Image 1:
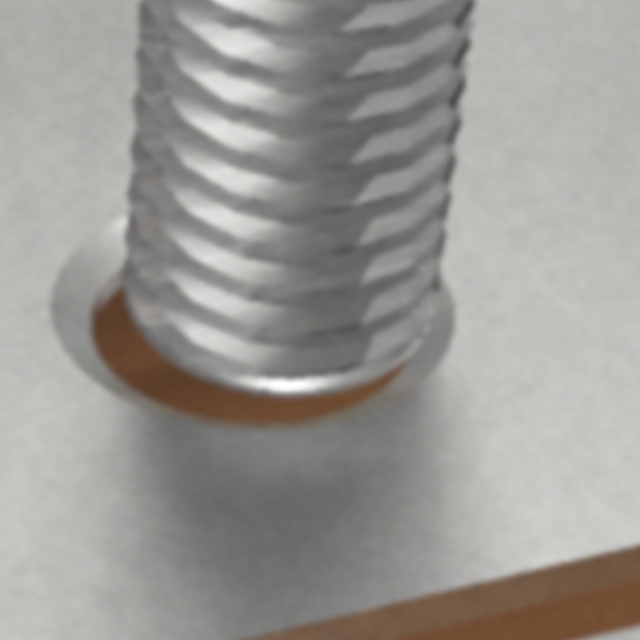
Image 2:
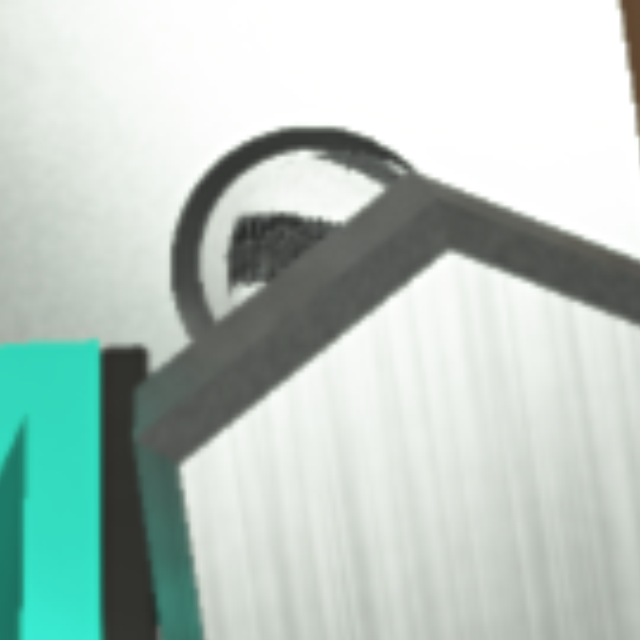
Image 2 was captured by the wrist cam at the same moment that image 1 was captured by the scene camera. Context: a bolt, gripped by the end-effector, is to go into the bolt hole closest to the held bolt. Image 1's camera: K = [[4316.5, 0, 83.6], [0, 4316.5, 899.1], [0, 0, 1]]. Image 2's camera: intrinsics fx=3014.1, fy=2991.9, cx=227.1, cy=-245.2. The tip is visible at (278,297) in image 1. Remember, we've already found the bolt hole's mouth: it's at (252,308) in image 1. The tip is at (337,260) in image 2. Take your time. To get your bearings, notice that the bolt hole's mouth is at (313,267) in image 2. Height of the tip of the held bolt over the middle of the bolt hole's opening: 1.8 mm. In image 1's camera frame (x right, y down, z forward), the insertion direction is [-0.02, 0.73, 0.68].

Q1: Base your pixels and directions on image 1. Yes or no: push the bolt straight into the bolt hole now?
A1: No. Swing the bolt's tail end 6° away from the camera, pivoting on its tip. Shift the bolt 1 mm left and 2 mm away from the camera. Then slide it straight in.
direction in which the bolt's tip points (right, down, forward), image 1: [-0.04, 0.65, 0.76]
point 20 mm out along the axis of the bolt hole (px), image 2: (295,306)
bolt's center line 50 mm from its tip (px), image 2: (393,374)
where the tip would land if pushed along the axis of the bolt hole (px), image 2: (339,257)
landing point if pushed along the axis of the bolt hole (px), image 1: (276,327)
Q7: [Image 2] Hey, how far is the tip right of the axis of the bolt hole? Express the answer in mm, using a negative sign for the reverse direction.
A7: +2
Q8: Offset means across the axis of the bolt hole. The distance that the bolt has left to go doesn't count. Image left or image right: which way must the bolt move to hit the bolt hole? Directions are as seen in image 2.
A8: Image left
